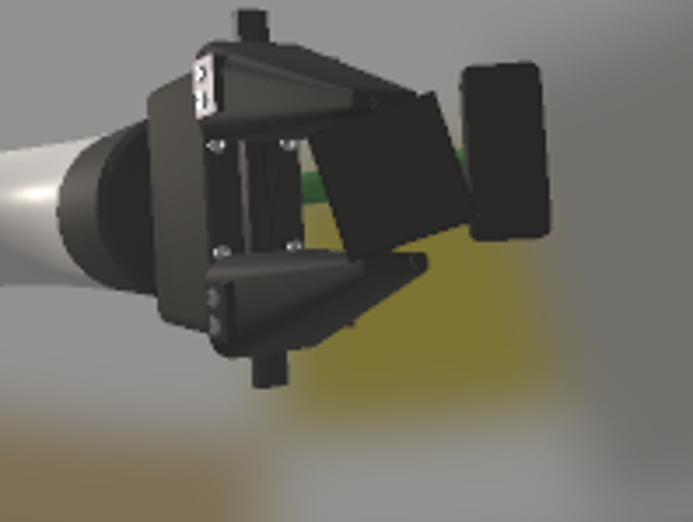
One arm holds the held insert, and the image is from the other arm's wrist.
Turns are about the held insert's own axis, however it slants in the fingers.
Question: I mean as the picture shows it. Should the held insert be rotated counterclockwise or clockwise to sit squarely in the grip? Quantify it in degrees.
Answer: Clockwise, 15°

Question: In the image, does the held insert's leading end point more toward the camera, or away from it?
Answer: Toward

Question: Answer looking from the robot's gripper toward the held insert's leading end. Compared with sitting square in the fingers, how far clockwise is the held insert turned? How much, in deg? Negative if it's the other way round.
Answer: 15

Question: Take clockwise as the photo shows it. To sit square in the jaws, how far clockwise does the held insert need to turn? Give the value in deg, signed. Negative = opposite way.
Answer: 15
